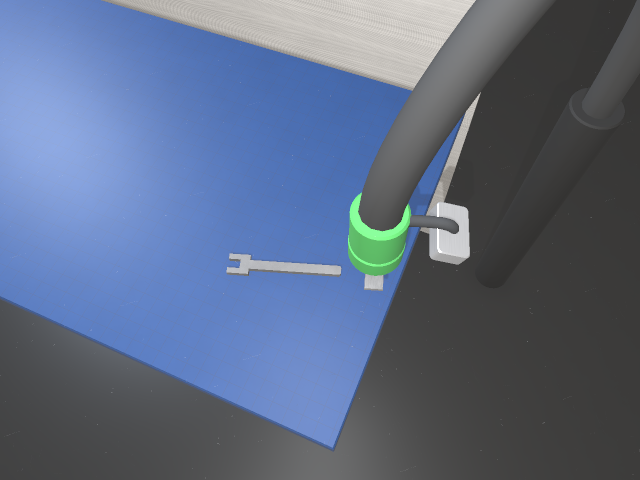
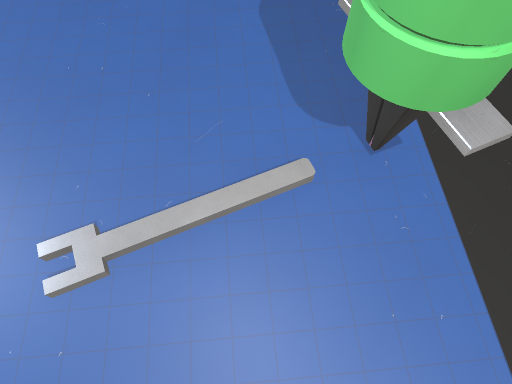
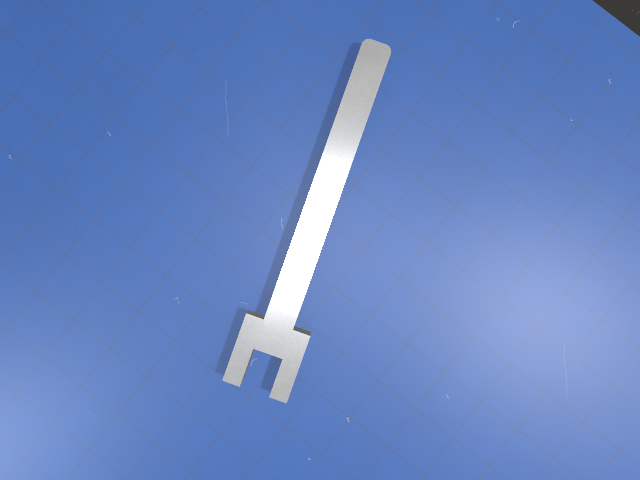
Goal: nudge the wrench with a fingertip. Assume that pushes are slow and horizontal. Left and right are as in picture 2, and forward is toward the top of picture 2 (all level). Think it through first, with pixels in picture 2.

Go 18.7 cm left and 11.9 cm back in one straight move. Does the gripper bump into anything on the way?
Path of the gripper's tip: [372, 144] to [40, 337]
Height above the table: 0.4 cm to 0.4 cm
After 4.3 cm, a finger hits the wrench at [314, 169].
Answer: Yes
